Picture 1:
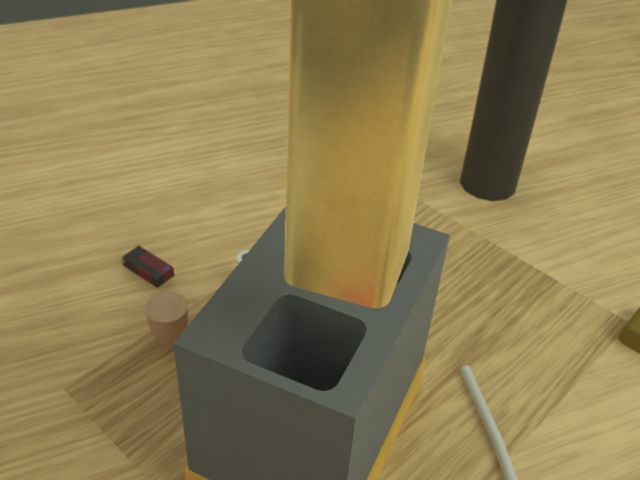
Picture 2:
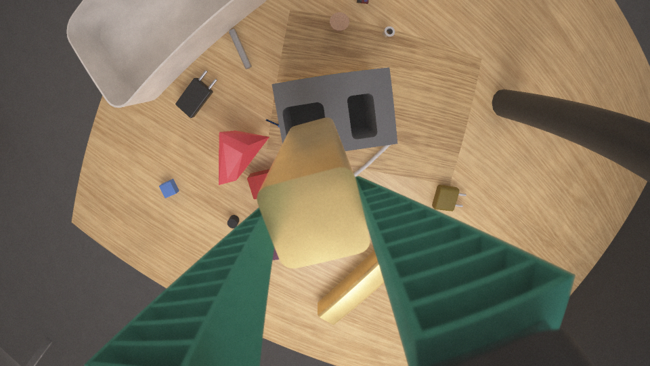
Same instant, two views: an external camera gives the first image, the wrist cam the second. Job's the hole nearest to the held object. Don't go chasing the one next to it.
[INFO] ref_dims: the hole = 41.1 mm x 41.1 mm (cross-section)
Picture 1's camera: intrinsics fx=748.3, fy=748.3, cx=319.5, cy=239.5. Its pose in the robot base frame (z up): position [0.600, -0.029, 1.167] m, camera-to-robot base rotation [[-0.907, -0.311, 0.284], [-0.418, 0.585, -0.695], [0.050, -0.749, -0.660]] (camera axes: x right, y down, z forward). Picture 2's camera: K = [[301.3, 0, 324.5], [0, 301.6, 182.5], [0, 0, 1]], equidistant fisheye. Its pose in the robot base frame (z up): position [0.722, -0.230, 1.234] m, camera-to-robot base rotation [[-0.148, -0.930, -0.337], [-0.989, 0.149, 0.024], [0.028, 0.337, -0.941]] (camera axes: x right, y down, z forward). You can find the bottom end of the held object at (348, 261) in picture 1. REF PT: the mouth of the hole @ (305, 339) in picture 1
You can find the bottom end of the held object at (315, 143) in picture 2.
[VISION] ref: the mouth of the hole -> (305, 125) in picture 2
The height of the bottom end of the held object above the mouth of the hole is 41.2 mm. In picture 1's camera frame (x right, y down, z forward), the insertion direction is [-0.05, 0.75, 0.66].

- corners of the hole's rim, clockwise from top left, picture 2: (281, 108), (322, 101), (328, 141), (288, 148)

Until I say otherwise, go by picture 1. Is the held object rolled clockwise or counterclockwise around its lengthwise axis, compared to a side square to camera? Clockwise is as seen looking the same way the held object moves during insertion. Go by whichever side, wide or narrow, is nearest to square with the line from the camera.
clockwise
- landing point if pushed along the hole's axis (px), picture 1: (340, 335)
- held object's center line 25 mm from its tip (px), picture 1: (353, 208)
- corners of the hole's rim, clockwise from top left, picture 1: (283, 290), (371, 323), (331, 396), (235, 357)
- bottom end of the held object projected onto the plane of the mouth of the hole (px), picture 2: (315, 134)
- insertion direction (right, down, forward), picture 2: [-0.03, -0.34, 0.94]
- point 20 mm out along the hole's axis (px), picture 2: (304, 128)

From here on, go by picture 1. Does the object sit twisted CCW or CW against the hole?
It sits twisted 6° CCW.
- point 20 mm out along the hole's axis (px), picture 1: (307, 305)

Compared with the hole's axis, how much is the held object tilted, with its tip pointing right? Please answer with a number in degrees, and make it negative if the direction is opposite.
0
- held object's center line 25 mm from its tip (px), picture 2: (315, 150)

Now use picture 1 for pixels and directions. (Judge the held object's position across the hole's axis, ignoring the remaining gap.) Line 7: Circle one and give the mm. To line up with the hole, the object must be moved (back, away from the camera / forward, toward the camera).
Forward, toward the camera, 3.9 mm

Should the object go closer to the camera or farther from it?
Closer
